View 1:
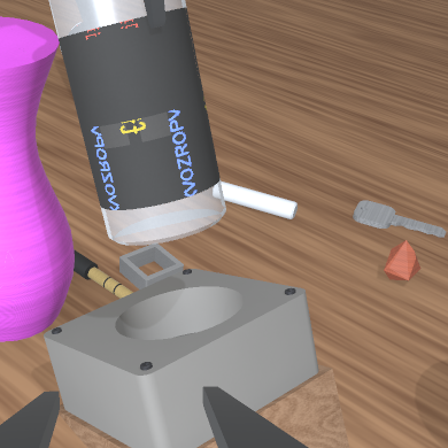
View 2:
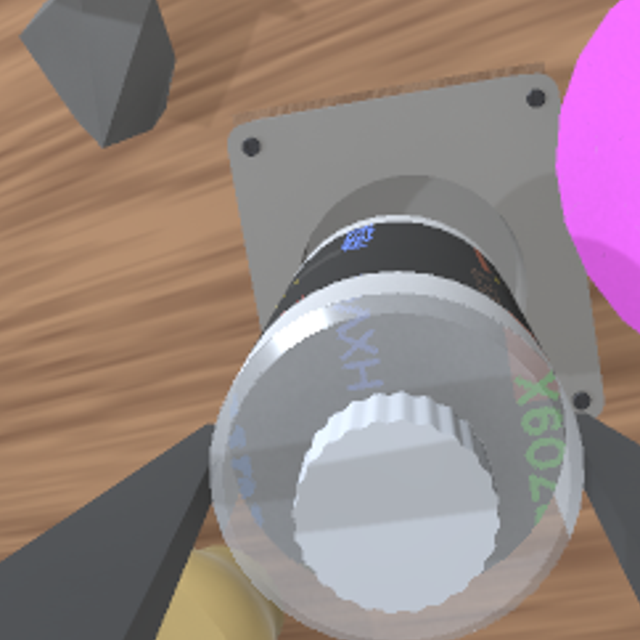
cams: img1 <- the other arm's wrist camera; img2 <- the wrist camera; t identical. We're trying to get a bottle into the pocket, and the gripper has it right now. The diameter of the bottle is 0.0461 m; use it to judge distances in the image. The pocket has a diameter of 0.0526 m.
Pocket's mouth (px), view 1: [178, 311]
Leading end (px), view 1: [167, 226]
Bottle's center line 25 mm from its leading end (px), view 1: [153, 162]
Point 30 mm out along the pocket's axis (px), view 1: [162, 240]
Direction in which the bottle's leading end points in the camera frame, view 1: [0.22, 0.93, 0.31]
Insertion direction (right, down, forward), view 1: [0.22, 0.93, 0.29]
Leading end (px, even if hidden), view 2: [398, 329]
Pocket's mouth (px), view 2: [412, 290]
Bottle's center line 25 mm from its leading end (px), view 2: [398, 357]
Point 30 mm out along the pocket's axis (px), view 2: [416, 315]
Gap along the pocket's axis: 35.8 mm
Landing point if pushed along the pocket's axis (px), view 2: [397, 297]
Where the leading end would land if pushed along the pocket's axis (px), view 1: [186, 311]
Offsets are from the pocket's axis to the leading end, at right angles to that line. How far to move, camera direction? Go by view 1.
2.6 mm away from the camera.
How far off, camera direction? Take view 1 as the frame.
2.6 mm too close to the camera.
